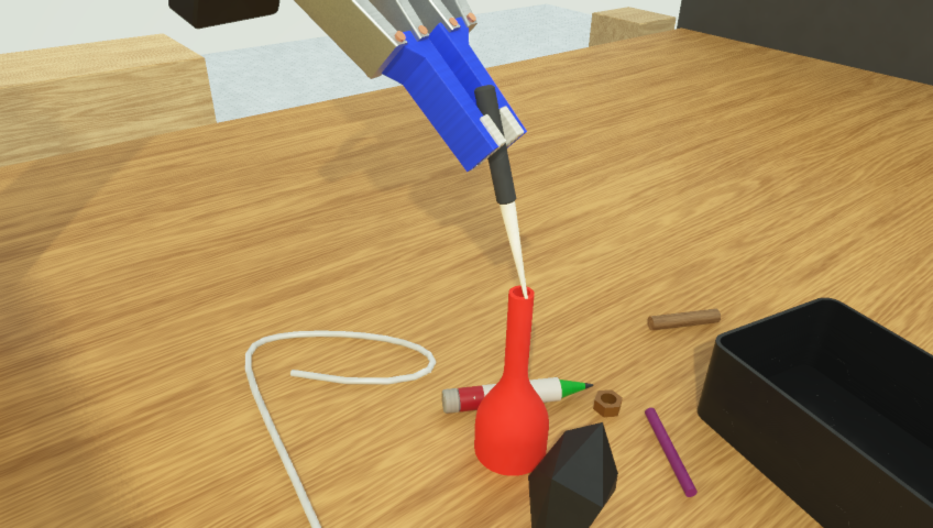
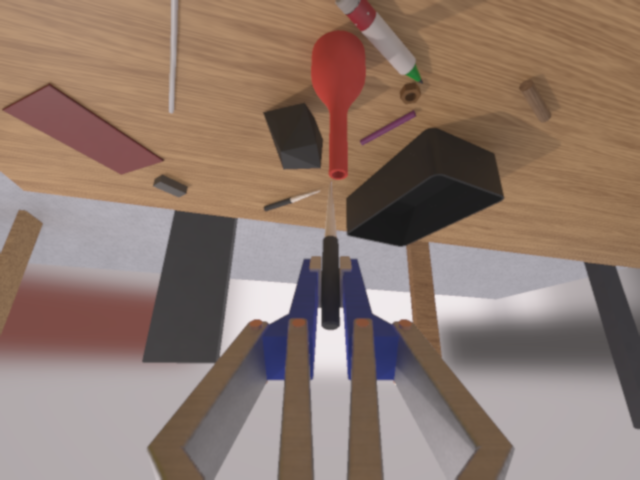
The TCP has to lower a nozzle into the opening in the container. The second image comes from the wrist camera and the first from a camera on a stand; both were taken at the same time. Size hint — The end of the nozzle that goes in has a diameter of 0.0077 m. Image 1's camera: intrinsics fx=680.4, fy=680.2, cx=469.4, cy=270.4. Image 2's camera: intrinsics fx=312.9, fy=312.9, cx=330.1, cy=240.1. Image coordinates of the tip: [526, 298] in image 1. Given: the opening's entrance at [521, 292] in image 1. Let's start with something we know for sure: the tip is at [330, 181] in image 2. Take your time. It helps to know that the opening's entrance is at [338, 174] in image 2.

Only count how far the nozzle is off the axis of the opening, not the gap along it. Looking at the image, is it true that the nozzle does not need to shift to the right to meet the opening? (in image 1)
Yes
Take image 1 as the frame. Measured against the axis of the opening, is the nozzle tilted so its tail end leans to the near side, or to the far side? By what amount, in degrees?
Far side, 9°
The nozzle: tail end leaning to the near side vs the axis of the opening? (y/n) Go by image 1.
No
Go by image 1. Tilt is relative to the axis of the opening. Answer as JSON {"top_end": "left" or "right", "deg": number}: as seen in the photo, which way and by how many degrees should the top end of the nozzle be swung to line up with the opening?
{"top_end": "right", "deg": 14}
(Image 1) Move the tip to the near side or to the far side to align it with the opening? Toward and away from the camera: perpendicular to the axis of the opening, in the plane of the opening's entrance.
Far side
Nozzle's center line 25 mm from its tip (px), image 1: [517, 252]
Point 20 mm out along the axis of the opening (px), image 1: [524, 258]
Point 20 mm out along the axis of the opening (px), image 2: [338, 200]
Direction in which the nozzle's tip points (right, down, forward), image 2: [0.00, -0.79, 0.62]
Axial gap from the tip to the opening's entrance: 1.5 mm
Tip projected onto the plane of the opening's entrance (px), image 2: [330, 179]
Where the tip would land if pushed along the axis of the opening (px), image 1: [525, 300]
